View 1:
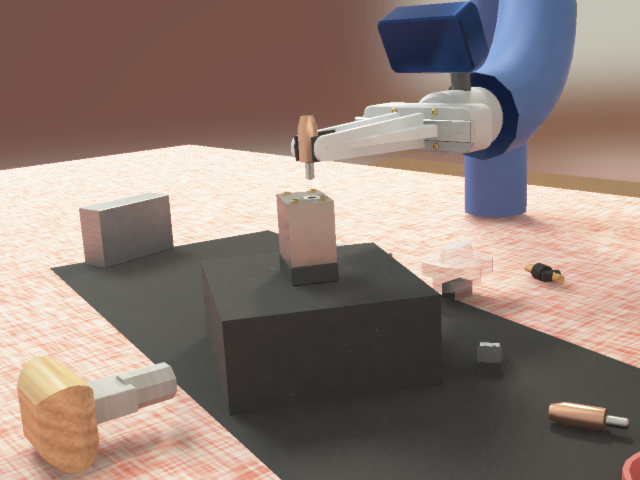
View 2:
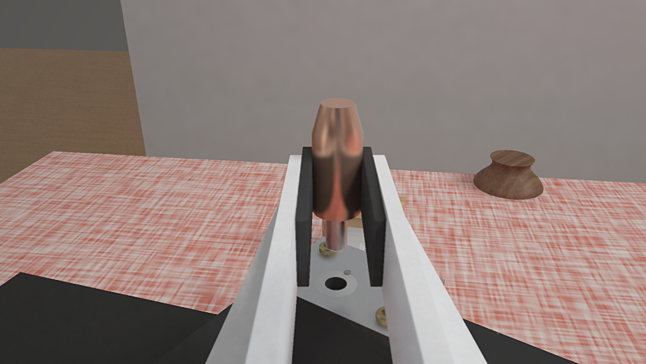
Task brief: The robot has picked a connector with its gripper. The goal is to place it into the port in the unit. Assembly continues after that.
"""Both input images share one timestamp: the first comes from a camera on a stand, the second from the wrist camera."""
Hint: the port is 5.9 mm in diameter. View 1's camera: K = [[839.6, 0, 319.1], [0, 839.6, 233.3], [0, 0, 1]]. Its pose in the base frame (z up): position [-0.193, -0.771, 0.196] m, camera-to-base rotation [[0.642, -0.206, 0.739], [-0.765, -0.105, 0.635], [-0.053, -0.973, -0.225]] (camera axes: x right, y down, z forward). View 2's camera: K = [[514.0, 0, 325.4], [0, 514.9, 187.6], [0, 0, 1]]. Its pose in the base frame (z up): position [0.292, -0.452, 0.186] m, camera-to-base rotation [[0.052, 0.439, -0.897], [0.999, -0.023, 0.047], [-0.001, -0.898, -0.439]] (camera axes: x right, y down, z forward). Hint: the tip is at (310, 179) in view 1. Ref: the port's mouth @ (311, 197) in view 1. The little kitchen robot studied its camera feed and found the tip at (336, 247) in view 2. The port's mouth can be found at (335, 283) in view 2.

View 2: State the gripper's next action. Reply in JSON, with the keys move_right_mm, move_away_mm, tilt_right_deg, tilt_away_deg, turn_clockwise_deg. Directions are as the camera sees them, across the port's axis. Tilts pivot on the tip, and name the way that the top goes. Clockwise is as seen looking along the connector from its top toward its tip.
{"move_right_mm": 0.0, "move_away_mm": -0.2, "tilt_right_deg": 0, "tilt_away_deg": 0, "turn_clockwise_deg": 0}
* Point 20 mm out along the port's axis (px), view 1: (309, 164)
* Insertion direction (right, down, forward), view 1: [0.05, 0.97, 0.23]
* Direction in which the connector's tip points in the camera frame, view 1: [0.05, 0.97, 0.23]
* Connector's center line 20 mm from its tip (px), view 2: (336, 176)
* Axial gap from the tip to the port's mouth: 11.1 mm
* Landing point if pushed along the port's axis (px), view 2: (336, 283)
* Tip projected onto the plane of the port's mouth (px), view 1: (311, 197)
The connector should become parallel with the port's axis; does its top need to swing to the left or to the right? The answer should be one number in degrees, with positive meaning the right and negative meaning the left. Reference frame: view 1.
0
